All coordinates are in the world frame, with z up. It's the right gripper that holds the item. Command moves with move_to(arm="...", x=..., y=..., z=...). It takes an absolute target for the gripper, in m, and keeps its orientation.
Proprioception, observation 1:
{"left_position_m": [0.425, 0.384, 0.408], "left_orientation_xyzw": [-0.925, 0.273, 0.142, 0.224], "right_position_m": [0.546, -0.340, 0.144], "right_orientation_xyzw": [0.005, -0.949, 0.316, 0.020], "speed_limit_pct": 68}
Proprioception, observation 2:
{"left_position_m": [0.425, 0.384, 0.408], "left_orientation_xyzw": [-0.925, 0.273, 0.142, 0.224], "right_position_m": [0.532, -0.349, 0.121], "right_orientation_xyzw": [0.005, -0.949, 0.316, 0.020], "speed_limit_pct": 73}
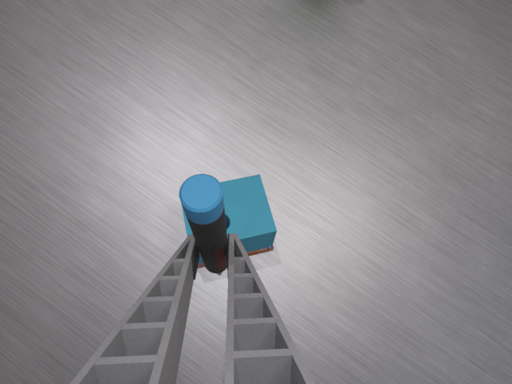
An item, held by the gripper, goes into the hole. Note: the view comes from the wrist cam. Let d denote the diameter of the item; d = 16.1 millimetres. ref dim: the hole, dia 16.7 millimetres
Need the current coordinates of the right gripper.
[0.532, -0.349, 0.121]
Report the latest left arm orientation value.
[-0.925, 0.273, 0.142, 0.224]
